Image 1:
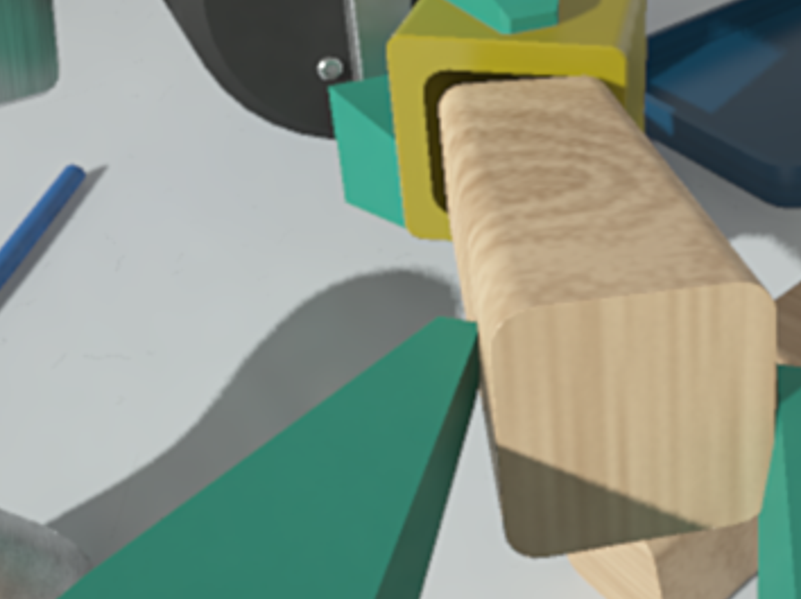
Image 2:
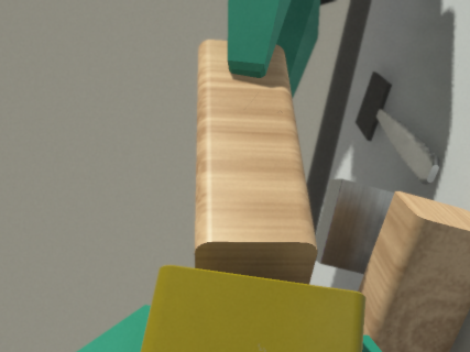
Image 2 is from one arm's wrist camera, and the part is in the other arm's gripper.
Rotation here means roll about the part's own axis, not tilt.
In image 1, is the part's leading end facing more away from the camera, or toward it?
Away
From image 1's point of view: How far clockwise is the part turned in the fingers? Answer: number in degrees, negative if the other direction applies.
-9
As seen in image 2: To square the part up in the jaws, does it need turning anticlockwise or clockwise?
Anticlockwise
